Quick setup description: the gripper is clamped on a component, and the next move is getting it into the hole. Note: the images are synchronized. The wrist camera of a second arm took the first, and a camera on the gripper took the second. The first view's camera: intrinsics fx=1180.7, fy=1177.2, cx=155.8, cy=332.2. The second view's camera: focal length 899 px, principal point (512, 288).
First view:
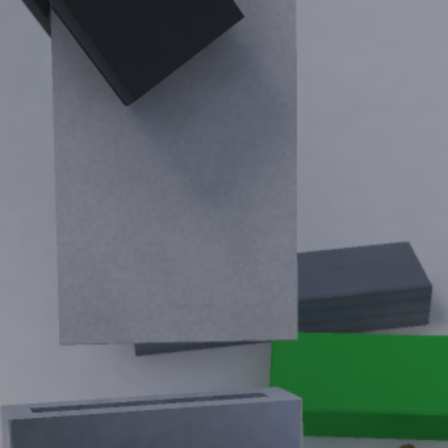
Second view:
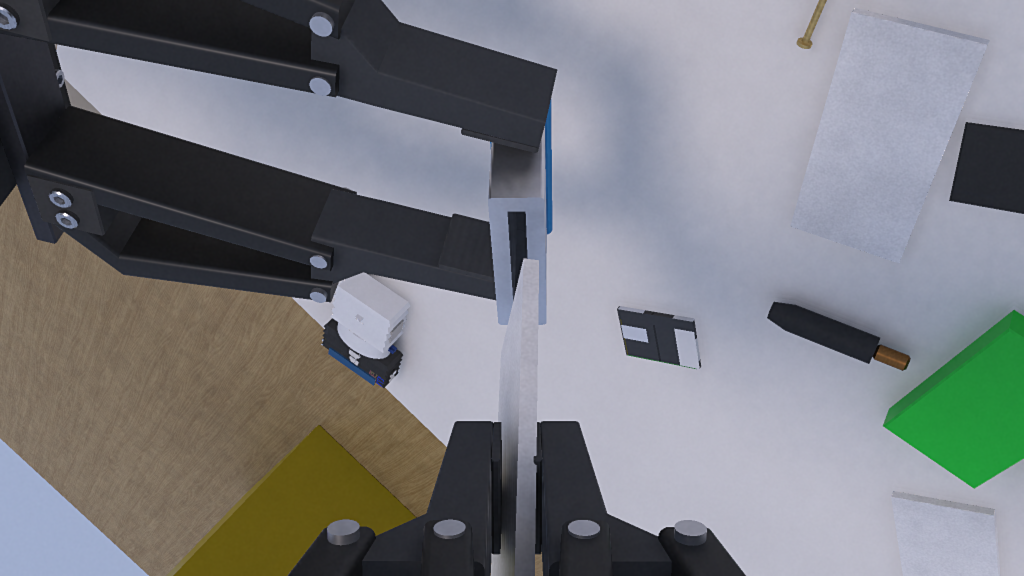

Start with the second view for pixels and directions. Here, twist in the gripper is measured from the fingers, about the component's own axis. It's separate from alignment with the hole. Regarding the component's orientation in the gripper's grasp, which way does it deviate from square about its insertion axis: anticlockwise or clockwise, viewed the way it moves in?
Clockwise

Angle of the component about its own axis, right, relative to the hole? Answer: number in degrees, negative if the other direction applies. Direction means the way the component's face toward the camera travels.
11

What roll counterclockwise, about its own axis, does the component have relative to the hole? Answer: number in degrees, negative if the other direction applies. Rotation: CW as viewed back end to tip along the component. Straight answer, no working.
-11

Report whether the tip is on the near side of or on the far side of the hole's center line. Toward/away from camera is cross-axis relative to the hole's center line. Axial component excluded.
far side

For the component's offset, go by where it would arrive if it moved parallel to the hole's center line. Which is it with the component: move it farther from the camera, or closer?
Move it closer to the camera, 4 mm.

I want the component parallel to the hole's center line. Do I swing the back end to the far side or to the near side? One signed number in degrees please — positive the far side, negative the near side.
-1

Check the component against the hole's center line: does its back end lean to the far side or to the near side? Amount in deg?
1° to the far side
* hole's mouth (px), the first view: (150, 402)
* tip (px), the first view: (178, 341)
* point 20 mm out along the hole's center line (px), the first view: (146, 265)
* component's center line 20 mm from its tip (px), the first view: (176, 203)
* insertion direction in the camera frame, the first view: [0.03, 0.99, 0.12]
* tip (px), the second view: (518, 308)
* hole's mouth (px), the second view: (519, 266)
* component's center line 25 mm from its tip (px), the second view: (515, 404)
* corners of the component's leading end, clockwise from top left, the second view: (523, 257), (539, 259), (514, 353), (501, 352)
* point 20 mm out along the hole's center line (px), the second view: (517, 337)
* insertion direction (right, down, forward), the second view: [0.03, -0.76, 0.65]
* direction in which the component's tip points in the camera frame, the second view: [0.03, -0.77, 0.64]
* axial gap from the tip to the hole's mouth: 9 mm
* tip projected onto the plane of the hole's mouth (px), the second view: (519, 279)
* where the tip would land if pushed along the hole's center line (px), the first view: (179, 400)
